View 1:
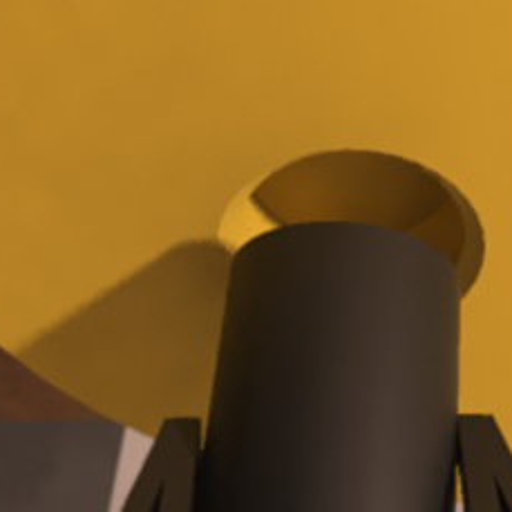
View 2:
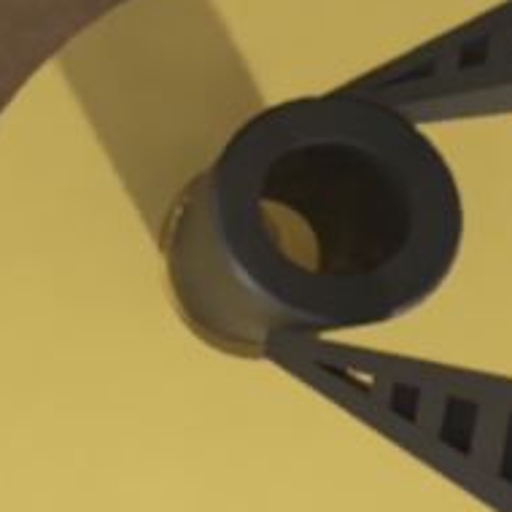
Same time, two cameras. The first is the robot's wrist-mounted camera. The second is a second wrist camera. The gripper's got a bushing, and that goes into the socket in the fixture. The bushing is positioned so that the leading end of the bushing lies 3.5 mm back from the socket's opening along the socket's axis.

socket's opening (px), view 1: [351, 250]
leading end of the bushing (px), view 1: [345, 280]
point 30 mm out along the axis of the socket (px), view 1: [345, 500]
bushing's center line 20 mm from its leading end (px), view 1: [329, 470]
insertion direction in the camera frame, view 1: [0.02, -0.56, 0.83]
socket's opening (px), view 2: [254, 257]
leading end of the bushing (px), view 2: [262, 251]
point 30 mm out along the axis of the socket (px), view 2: [399, 249]
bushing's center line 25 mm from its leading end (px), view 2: [321, 214]
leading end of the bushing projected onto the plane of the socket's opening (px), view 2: [250, 252]
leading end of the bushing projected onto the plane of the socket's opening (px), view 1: [346, 255]
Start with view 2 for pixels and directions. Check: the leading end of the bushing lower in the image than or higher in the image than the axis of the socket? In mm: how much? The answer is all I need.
higher, 0.8 mm
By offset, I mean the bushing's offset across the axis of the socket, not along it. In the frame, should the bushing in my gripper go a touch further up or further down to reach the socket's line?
down
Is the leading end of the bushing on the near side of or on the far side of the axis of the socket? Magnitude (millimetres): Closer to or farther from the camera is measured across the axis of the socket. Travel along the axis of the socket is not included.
near side, 0.6 mm
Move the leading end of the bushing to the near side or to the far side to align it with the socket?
far side
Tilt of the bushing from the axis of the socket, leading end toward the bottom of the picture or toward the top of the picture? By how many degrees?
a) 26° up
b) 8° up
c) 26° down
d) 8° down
d
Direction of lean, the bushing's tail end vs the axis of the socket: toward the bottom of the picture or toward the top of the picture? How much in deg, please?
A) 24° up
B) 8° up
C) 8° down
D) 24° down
B
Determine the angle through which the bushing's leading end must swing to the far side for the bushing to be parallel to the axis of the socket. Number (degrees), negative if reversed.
-14
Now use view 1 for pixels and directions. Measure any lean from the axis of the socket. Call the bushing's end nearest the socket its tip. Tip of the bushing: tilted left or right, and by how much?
Right by 3°
